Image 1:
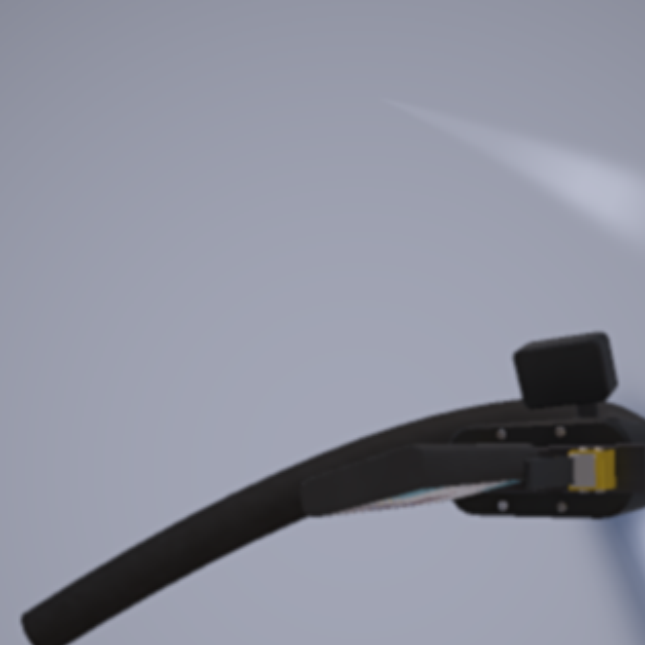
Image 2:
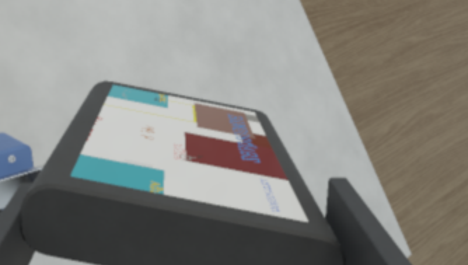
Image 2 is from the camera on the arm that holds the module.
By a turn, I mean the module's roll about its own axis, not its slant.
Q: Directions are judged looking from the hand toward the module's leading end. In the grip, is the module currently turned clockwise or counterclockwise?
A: clockwise
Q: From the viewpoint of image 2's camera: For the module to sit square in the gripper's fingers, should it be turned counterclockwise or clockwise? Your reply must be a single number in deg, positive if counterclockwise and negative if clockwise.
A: +13
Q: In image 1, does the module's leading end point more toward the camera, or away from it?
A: toward
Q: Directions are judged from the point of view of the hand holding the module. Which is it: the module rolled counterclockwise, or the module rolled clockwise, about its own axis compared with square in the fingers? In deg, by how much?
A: clockwise, 13°
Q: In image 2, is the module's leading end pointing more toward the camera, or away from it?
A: away
